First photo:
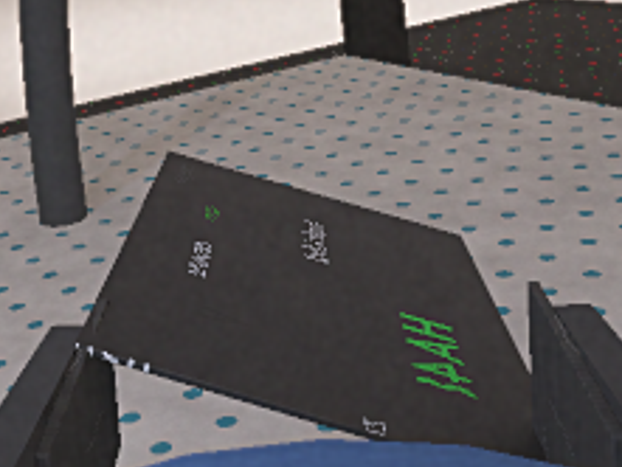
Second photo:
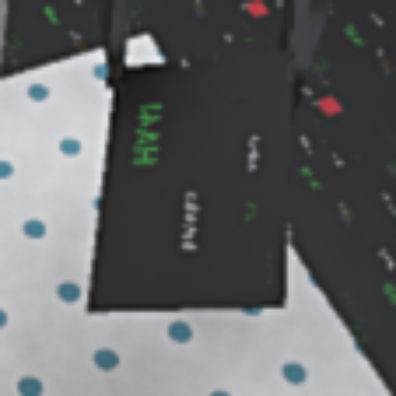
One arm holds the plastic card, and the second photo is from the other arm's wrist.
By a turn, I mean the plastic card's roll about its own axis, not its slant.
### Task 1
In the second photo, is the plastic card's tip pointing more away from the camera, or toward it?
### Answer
toward
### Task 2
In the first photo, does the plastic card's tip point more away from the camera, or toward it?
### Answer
away
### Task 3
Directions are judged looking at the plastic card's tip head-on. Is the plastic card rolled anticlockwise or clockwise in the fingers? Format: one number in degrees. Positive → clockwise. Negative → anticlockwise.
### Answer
-19
